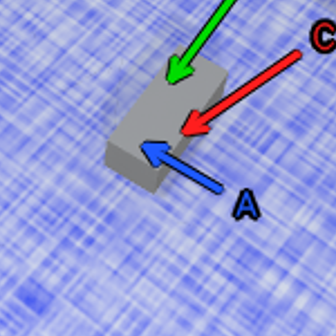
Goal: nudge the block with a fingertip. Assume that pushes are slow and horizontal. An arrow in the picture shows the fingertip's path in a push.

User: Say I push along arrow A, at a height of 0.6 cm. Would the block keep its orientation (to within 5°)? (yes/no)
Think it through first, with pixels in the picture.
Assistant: The push goes from [219, 189] to [145, 146].
In the picture, it goes mostly left.
The center of mass is at [166, 117].
The push's line passes below the center of mass.
Pushing left, below the center of mass, turns it clockwise.
Answer: no
